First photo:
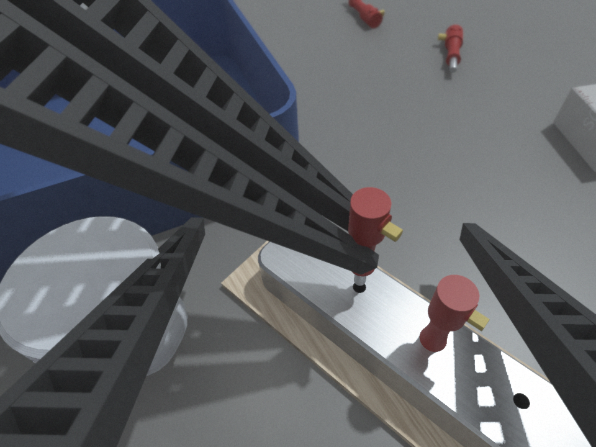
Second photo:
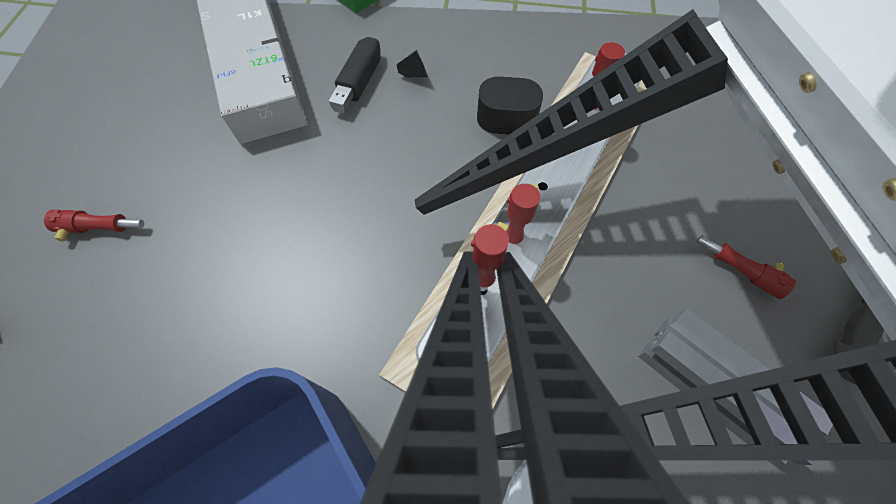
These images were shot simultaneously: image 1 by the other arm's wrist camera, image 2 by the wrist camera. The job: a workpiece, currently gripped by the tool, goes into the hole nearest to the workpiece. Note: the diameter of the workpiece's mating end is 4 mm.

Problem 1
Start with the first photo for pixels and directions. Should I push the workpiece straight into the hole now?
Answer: Yes. It's lined up and straight, so push it straight in.
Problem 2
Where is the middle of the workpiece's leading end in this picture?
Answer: x=359, y=280
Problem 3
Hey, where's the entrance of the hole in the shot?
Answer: x=359, y=287
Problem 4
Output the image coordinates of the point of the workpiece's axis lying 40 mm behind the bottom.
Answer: x=370, y=203
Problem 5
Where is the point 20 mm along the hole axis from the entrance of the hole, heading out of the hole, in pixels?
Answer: x=364, y=254
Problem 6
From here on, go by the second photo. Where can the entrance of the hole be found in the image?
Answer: x=482, y=289
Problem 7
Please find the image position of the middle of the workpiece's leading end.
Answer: x=482, y=286
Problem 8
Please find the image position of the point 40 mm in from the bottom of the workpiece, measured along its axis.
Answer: x=491, y=239
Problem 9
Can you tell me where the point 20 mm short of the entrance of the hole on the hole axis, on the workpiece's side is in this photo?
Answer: x=485, y=270
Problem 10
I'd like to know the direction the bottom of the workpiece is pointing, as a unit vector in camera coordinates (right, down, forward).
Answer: [-0.01, 0.42, 0.91]
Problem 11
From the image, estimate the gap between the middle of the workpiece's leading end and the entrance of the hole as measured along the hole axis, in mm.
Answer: 4.2 mm
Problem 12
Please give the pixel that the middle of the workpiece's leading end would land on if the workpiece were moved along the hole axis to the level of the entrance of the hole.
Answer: x=481, y=290
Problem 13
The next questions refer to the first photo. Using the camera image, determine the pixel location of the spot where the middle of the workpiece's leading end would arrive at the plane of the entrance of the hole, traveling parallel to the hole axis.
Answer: x=358, y=286
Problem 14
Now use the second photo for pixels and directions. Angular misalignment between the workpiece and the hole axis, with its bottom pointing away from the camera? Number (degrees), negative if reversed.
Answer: 0.0
